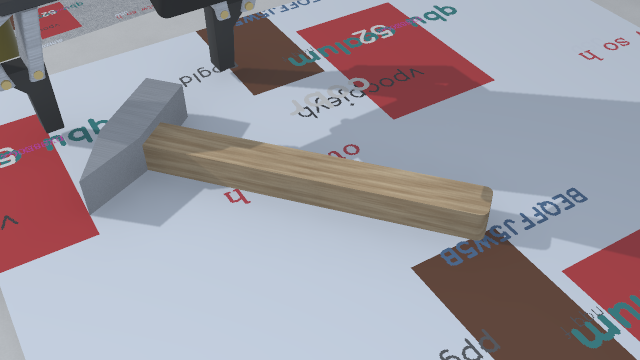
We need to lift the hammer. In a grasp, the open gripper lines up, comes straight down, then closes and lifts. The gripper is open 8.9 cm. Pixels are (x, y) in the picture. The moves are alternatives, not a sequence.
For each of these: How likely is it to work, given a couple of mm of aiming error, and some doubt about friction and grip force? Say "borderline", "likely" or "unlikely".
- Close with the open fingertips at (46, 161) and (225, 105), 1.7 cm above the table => borderline
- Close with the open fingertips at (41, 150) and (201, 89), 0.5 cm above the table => unlikely
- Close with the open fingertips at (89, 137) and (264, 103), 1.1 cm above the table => likely
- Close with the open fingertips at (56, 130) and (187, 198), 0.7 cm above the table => likely
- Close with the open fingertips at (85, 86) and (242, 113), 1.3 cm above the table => likely
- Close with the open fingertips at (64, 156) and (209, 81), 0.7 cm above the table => unlikely
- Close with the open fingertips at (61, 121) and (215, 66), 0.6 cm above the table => unlikely
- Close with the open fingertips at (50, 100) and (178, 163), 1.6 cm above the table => likely
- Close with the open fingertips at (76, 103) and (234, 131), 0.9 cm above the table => likely
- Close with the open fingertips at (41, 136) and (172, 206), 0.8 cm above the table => likely
